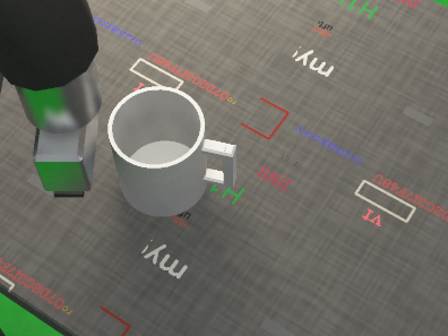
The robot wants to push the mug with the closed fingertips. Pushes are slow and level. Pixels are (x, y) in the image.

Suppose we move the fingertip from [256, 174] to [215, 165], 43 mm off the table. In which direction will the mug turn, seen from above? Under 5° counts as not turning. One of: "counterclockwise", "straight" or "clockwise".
straight
